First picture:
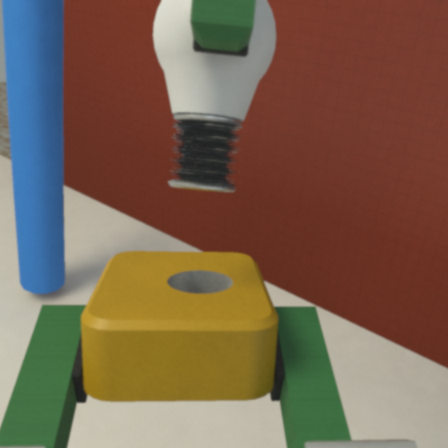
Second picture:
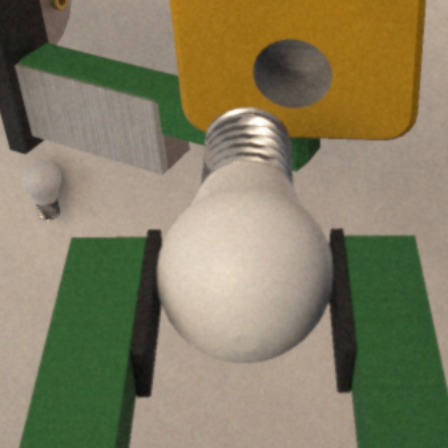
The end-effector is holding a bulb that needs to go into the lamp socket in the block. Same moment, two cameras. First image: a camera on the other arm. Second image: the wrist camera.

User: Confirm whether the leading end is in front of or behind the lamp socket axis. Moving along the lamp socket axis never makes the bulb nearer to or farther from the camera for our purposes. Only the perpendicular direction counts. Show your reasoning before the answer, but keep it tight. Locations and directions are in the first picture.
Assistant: The first picture: leading end at (202, 188), lamp socket at (200, 281)
The second picture: leading end at (248, 139), lamp socket at (292, 74)
Let g be the gap along the axis, d the offset away from the first picture's camera, and s the offset to the right in the first picture
s ≈ -0.1 mm
In the first picture it looks 18.5 mm out along the axis: 0.94 g + 0.35 d = 18.5
In the second picture it looks -5.0 mm across the axis (right is positive): 0.99 d + 0.16 s = -5.0
Solving: g = 21.6 mm, d = -5.0 mm
Final answer: In front

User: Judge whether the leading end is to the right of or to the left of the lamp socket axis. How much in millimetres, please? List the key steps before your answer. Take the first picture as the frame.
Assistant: Leading end at (202, 188), lamp socket at (200, 281)
Gap along the axis ≈ 21.6 mm
Pushed straight in, it lands at (199, 289)
Its miss has a component of 0.3 px to the left
Scale that way ≈ 4.62 px/mm
Offset = 0.3 / 4.62 = 0.1 mm
Final answer: Left, 0.1 mm

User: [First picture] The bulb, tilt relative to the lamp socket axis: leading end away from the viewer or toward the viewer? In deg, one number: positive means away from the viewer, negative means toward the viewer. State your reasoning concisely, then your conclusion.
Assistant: If it were straight, the bulb would be seen about 80° from end-on
It's seen about 87° from end-on
Its rear end leans 87 - 80 = 7° away from the viewer, so its leading end points toward the viewer
Final answer: -7

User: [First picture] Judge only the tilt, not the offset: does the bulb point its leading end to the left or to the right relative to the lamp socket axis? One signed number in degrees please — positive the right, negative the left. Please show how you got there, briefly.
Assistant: Leading end at (202, 188)
20 mm back along its center line: (210, 85)
If it were straight, that would be at (205, 84)
The difference has a component of 6.0 px to the right
At about 5.22 px/mm, that's 6.0 / 5.22 = 1.1 mm
Its rear end leans asin(1.1 / 20) = 3° that way, so its leading end points to the left
Final answer: -3

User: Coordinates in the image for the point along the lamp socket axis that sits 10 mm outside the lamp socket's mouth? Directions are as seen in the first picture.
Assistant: (201, 237)

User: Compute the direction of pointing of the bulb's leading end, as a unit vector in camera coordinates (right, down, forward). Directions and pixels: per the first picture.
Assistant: [-0.09, 0.99, 0.14]

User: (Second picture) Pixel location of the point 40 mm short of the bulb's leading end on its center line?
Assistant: (245, 339)

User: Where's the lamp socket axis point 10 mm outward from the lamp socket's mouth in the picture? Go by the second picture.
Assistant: (286, 103)

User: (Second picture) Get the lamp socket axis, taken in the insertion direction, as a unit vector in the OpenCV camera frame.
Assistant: [0.06, -0.57, 0.82]

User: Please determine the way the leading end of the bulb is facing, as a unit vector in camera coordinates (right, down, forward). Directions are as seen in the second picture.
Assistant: [-0.07, -0.62, 0.78]

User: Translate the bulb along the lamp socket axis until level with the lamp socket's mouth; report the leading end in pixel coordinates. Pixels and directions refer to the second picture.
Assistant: (264, 72)

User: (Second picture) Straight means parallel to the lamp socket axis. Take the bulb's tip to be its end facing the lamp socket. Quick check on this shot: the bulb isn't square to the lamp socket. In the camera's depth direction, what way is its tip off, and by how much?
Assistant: Toward the camera, 2°

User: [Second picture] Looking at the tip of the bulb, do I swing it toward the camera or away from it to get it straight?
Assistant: Away
